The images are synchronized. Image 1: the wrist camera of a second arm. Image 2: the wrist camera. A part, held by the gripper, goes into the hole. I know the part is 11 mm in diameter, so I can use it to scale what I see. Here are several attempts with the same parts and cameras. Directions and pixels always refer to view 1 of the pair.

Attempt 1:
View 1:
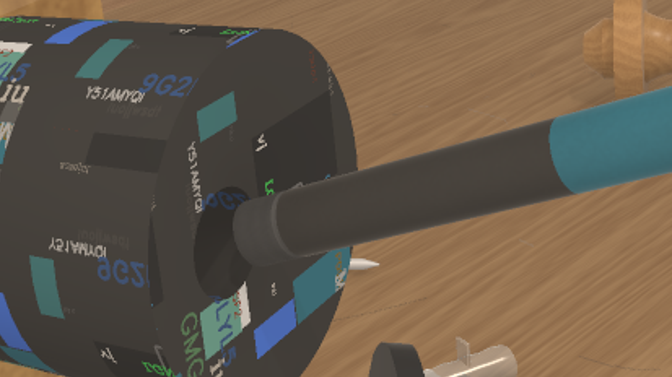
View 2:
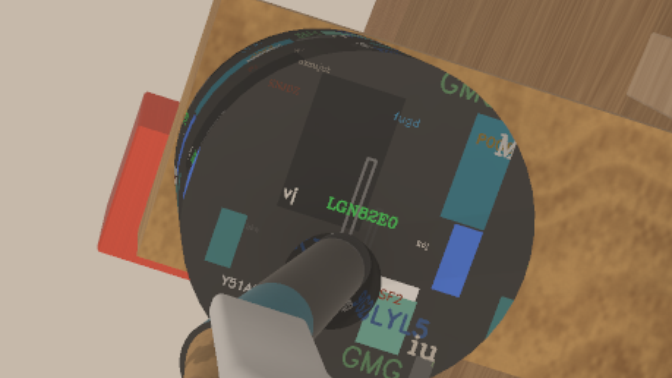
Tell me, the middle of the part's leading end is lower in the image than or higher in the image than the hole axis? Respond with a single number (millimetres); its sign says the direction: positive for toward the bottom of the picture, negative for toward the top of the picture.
-2
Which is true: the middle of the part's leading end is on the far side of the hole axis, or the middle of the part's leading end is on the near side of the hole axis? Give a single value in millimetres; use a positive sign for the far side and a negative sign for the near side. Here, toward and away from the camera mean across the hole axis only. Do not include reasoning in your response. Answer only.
4
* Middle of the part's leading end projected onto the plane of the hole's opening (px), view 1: [241, 233]
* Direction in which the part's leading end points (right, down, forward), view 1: [-0.73, 0.25, 0.64]
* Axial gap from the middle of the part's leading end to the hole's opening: 2 mm

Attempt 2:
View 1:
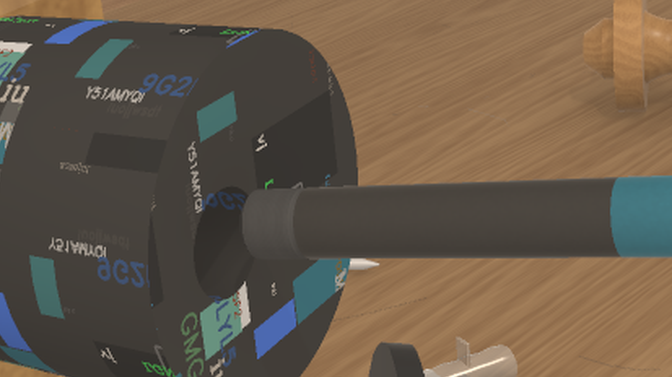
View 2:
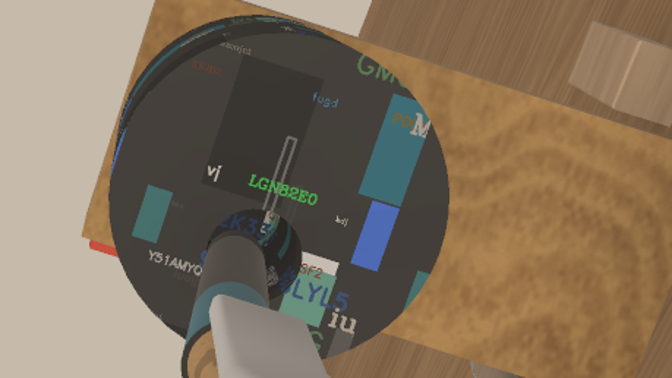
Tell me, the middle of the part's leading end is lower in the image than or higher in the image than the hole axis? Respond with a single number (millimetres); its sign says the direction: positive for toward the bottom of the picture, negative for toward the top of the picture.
-4
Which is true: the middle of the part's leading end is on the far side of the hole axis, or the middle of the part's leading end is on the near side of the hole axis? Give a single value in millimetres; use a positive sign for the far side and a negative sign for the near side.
-2
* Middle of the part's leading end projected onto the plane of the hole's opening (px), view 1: [223, 219]
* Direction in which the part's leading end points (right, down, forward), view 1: [-0.84, 0.06, 0.54]
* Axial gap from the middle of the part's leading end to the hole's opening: 6 mm

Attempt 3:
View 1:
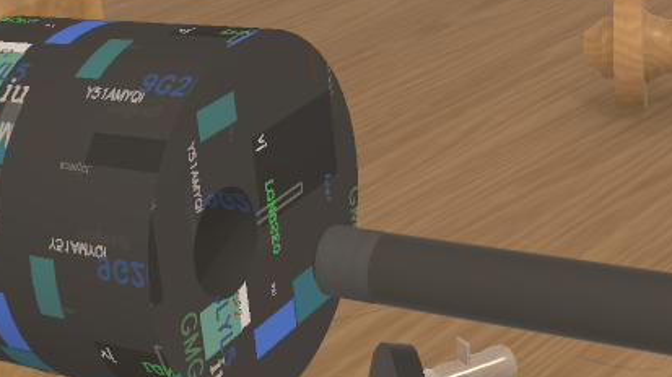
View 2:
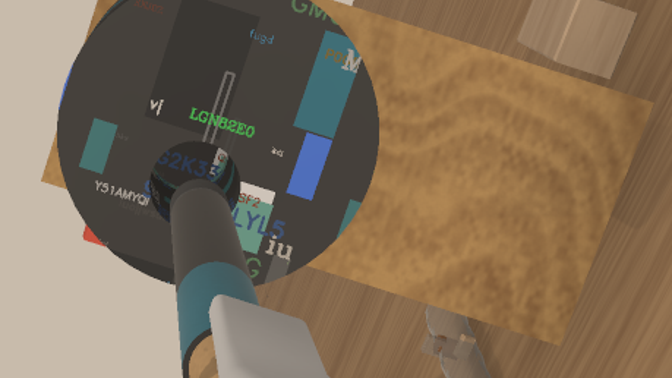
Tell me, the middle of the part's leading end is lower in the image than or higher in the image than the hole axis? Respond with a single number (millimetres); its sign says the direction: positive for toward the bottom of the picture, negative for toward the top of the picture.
0
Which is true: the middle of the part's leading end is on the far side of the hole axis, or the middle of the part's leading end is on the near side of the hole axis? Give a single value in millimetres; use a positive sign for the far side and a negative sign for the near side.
0
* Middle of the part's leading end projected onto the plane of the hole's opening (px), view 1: [226, 243]
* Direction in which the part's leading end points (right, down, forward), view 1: [-0.81, -0.08, 0.58]
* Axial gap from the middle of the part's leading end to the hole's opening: 19 mm

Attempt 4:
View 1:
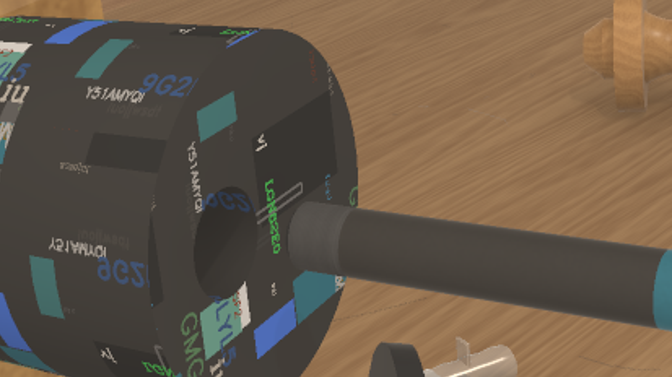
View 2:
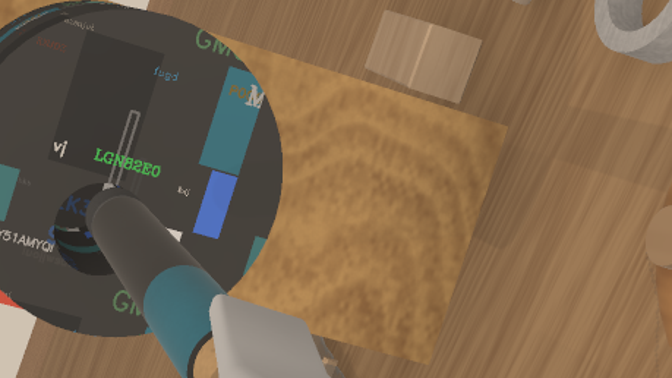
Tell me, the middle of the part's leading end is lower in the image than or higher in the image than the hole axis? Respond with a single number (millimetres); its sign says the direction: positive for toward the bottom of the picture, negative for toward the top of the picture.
-3
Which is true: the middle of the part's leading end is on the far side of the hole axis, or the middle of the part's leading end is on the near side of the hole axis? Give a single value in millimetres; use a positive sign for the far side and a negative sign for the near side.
4
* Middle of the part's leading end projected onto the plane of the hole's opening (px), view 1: [243, 226]
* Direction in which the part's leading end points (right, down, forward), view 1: [-0.81, -0.08, 0.58]
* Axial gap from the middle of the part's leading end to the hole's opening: 11 mm

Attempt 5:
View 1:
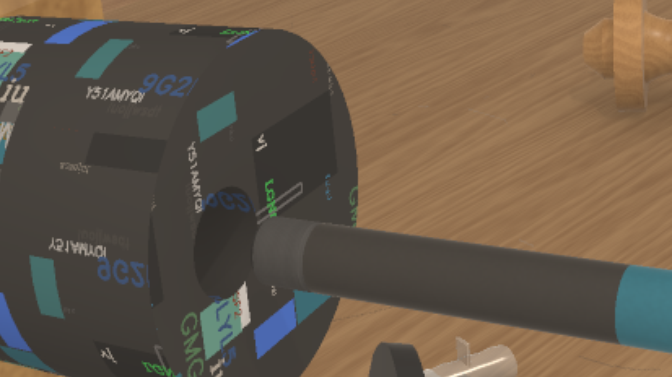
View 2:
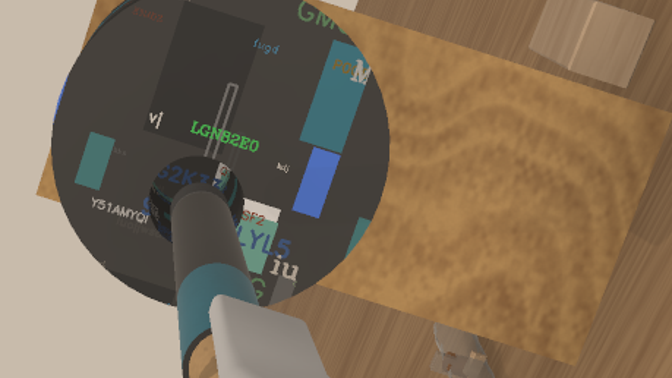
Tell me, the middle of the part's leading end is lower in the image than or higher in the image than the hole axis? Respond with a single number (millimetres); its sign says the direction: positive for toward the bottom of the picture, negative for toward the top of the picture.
0
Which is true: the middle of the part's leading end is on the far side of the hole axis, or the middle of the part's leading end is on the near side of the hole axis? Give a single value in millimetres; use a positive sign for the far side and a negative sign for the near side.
0
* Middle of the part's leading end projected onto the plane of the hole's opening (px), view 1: [228, 243]
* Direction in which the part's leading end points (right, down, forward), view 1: [-0.82, -0.07, 0.57]
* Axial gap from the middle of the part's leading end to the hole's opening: 7 mm

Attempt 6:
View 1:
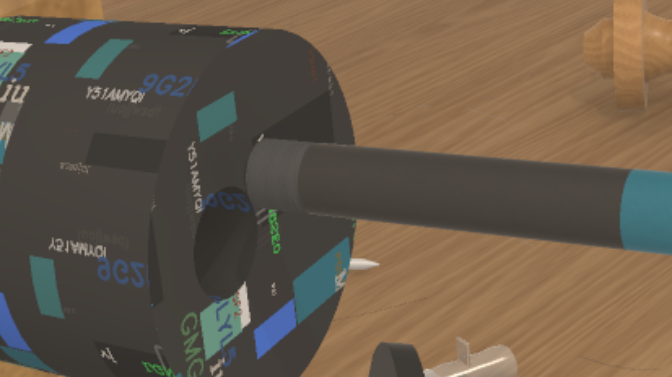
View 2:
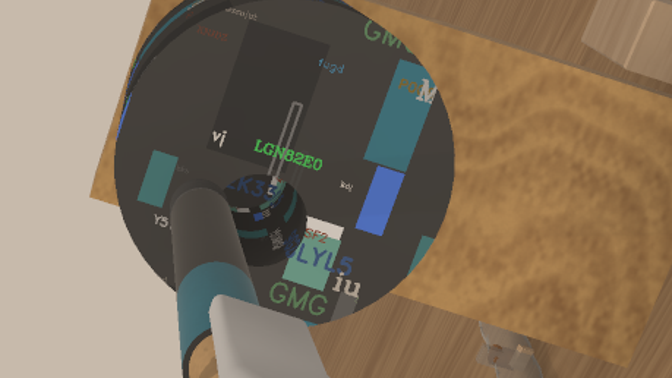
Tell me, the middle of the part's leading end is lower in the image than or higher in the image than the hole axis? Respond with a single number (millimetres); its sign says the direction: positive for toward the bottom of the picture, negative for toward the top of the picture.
-12
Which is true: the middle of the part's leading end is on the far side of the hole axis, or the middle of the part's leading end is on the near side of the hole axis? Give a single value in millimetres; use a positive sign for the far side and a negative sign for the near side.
-5
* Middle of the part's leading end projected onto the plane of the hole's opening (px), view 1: [220, 168]
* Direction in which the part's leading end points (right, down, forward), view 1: [-0.84, -0.06, 0.54]
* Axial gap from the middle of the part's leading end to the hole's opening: 7 mm
